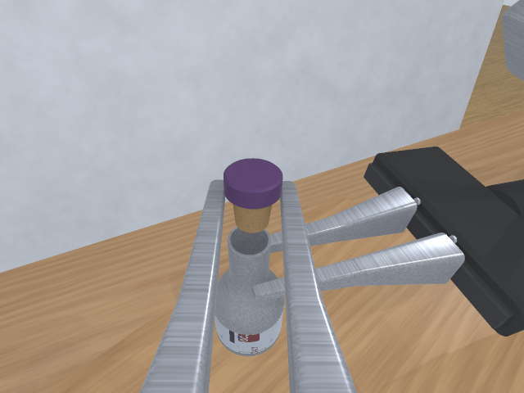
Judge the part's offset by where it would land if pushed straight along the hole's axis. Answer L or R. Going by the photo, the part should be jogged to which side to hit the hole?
L
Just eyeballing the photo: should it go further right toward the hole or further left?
It should go further left.
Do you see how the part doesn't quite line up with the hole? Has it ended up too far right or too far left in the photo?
It's ended up too far right.
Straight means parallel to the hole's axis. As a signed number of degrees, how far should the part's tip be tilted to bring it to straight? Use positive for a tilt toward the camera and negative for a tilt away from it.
-6°
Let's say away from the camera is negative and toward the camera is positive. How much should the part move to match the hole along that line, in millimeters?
+1 mm
